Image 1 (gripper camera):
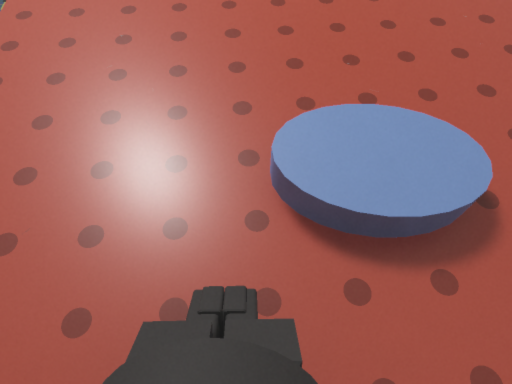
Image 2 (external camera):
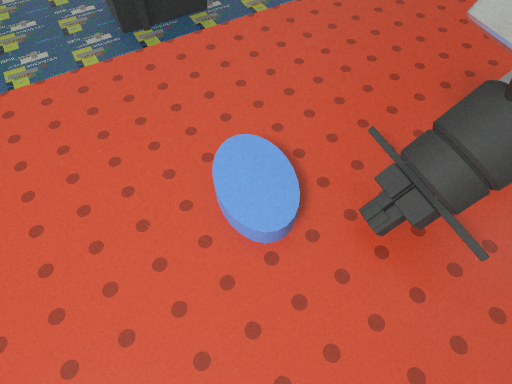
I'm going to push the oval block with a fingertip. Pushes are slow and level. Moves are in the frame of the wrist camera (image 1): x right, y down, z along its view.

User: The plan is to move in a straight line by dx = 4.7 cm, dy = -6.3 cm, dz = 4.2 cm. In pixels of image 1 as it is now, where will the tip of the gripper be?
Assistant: [324, 160]

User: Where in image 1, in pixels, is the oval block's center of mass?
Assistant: [373, 166]

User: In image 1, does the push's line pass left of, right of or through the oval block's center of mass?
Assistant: Left of it

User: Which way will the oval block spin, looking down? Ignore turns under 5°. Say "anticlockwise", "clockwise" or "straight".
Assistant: clockwise

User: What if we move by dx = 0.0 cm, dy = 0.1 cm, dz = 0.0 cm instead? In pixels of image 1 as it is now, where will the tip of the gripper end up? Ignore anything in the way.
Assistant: [225, 311]
